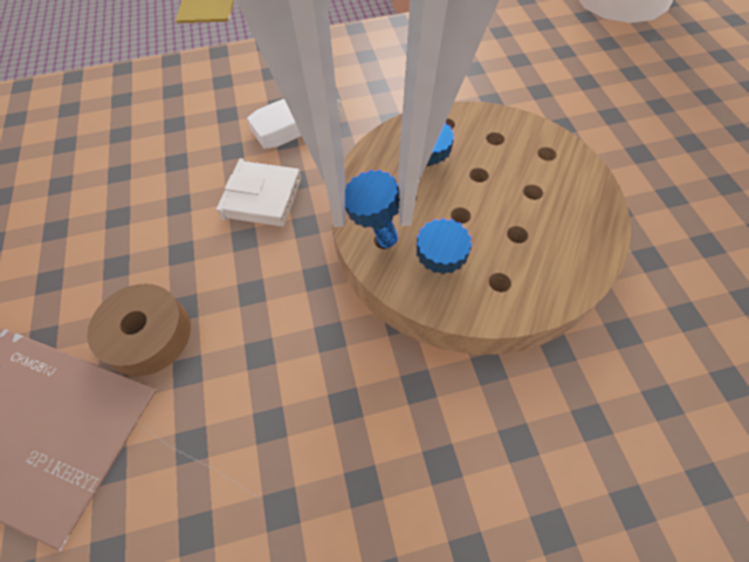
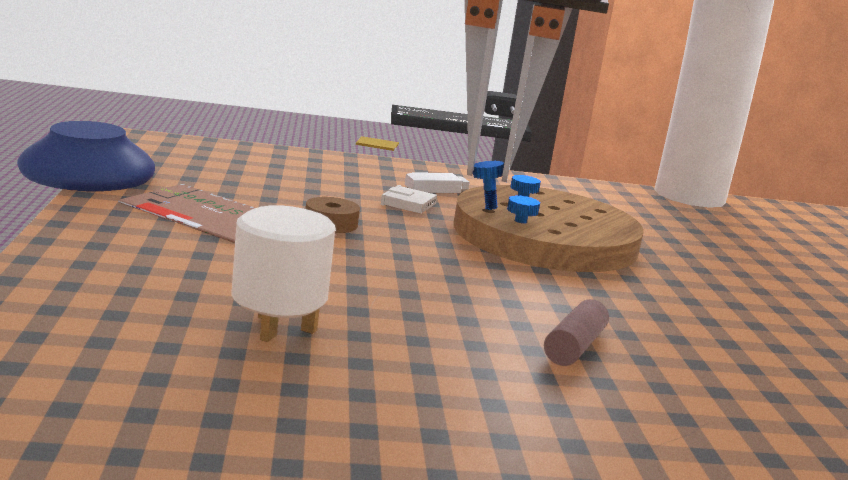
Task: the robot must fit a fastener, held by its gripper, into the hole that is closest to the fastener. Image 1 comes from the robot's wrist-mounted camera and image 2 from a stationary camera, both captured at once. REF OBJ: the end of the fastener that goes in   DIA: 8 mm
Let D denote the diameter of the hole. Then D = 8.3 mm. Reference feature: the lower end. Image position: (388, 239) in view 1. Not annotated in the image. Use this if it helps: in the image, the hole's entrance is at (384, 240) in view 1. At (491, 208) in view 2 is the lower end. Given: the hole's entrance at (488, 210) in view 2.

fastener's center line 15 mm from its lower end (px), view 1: (378, 215)
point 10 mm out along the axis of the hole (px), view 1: (384, 224)
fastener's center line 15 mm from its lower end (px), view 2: (489, 184)
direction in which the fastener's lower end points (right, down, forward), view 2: [0.09, 0.95, 0.29]
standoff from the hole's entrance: 2.4 mm
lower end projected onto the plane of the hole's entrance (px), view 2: (490, 211)
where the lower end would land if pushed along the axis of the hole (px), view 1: (388, 243)

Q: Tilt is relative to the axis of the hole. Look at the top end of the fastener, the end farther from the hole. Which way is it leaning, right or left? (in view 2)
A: Left

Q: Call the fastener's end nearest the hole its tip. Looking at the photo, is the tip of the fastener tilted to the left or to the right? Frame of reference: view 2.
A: To the right.

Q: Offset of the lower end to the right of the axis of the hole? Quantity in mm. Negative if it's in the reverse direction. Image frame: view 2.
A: 1.5

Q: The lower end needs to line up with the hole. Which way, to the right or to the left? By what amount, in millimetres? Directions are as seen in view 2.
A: 1.5 mm left

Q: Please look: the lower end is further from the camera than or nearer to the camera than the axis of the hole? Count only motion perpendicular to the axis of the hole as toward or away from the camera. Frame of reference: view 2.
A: nearer

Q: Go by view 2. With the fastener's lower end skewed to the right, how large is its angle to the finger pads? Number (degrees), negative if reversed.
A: 14
